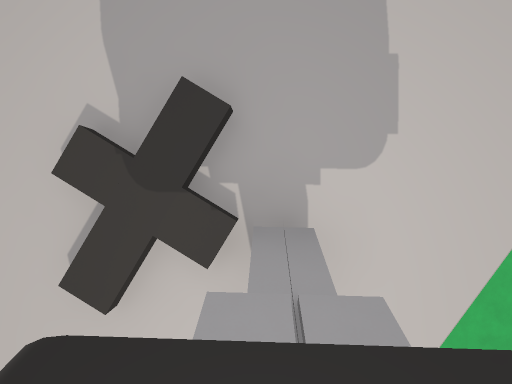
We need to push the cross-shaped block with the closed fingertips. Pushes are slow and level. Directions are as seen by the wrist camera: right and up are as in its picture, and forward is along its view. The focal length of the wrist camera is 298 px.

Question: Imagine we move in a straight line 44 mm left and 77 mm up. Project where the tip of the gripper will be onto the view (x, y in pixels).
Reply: [186, 78]

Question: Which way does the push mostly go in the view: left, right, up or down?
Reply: up

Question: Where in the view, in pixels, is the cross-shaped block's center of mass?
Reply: [147, 196]

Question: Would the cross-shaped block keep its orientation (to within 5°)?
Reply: No

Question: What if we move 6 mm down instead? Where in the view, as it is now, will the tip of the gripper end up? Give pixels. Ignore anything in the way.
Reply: [282, 262]
